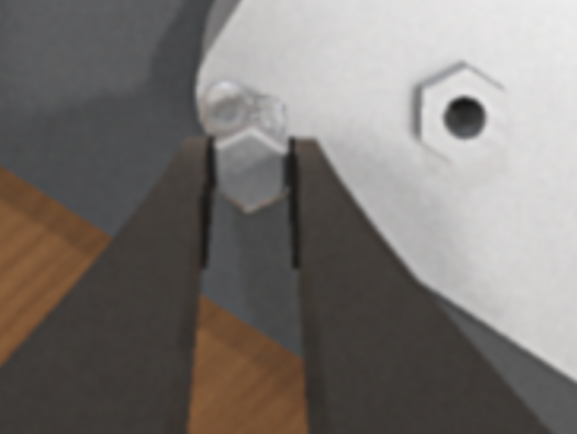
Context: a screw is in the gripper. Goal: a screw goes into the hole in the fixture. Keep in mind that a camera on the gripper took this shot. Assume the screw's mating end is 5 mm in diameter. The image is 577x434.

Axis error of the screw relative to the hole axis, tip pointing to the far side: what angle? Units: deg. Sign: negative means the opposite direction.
2

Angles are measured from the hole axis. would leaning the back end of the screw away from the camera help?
yes

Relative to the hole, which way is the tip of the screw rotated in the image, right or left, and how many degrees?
Right, 5 degrees

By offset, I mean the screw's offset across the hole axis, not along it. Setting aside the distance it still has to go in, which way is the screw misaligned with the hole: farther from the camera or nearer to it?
Nearer

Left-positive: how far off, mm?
23.0 mm

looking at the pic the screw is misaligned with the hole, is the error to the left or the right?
to the left
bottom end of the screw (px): [267, 113]
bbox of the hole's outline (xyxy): [442, 95, 487, 140]
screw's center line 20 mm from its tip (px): [251, 166]
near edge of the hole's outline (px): [458, 96]
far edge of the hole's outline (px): [471, 139]
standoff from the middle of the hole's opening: 5.8 mm
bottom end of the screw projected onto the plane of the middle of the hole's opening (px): [267, 100]
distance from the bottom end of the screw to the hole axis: 24.7 mm
